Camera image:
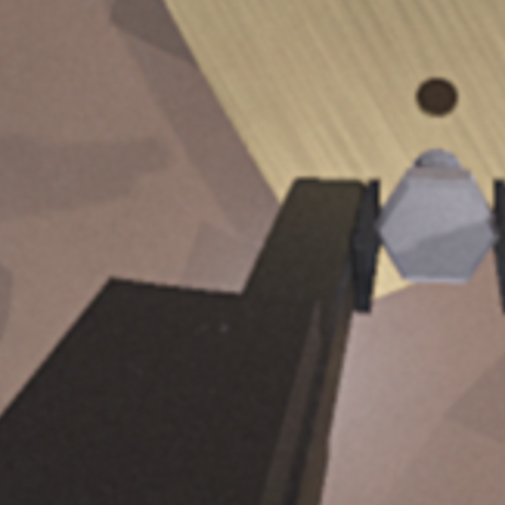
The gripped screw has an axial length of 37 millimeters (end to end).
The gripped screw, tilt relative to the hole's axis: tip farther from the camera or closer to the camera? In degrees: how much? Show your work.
Tip at [436, 173]
30 mm back along its center line: [436, 219]
If it were straight, that would be at [436, 249]
The difference has a component of 28.6 px closer to the camera
At about 5.81 px/mm, that's 28.6 / 5.81 = 4.9 mm
Its back end leans asin(4.9 / 30) = 9° that way, so its tip points farther from the camera
So: 9° farther
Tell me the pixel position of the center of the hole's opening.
[437, 97]
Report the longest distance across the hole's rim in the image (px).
44
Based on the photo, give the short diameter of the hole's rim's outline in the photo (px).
41
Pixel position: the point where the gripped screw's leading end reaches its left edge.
[410, 172]
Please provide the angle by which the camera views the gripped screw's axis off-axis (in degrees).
13
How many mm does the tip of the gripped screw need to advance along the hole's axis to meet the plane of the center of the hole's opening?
Hard to tell from this far: probably 29 to 49 mm. A closer look would settle it.
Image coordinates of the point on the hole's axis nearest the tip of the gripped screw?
[437, 168]
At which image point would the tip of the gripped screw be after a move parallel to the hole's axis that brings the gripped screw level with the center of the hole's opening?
[436, 101]
